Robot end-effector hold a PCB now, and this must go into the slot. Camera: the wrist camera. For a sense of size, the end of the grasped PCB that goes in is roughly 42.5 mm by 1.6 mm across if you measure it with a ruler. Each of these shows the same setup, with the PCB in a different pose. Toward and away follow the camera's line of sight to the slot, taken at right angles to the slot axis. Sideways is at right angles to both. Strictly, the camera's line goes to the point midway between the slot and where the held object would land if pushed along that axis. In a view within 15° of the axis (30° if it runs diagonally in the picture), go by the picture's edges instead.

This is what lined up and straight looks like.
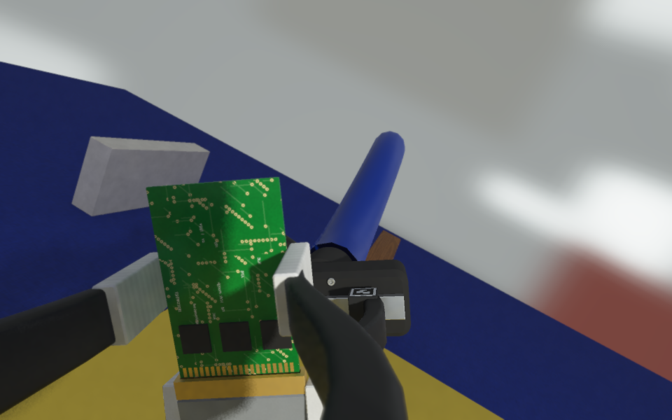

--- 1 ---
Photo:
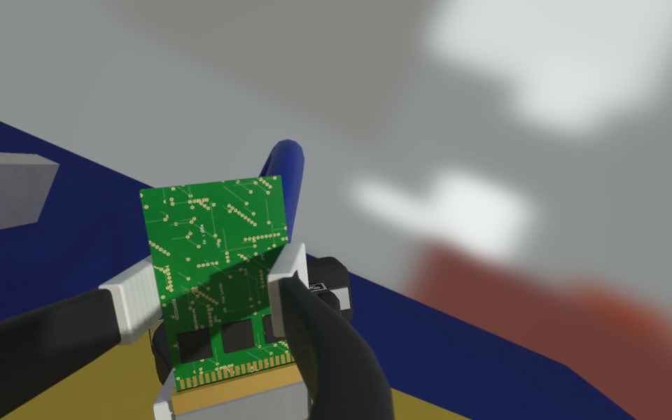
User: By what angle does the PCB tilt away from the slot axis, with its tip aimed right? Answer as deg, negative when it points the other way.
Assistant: 0.1

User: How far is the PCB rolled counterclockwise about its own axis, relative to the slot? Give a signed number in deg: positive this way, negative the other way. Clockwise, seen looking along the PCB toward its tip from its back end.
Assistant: 0.0

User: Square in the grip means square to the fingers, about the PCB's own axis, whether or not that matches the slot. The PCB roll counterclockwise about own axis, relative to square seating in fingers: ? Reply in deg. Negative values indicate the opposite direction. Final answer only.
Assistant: 19.1

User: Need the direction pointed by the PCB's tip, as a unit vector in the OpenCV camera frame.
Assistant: [0.08, 0.98, 0.20]

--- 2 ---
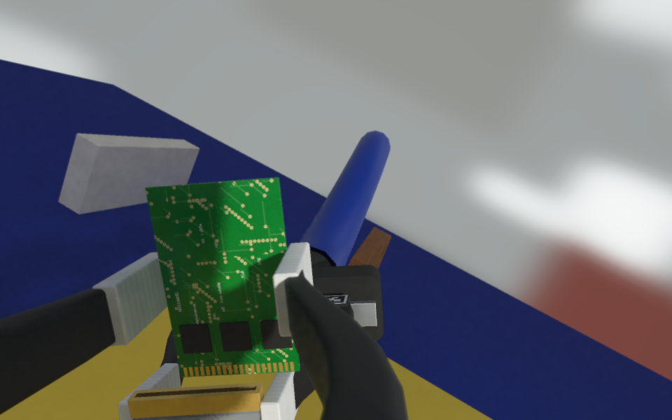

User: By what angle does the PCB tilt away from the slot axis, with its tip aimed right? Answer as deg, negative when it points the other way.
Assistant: 0.0

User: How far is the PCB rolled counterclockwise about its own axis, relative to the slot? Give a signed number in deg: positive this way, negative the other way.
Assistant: -1.1

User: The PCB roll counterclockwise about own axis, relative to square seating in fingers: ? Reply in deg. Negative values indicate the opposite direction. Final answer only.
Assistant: 0.0

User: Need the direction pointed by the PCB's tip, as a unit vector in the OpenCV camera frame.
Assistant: [0.08, 0.97, 0.21]

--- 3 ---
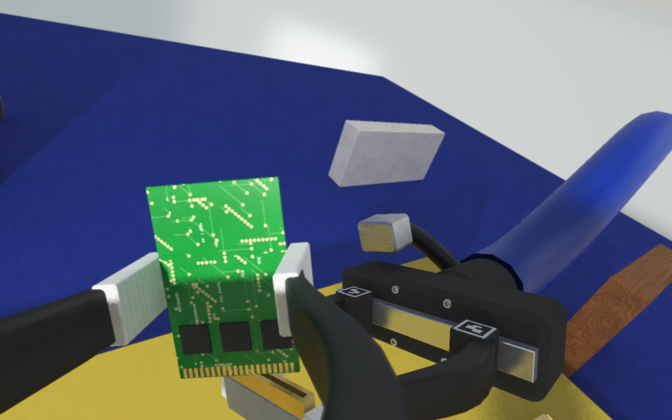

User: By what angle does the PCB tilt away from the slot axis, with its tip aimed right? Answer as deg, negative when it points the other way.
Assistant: 0.1

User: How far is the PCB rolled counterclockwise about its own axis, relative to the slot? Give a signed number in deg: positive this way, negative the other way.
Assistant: 37.2

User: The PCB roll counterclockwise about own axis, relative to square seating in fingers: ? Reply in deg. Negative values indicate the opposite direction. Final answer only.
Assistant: 0.0

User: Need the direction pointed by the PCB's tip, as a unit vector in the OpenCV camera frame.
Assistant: [0.08, 0.98, 0.18]
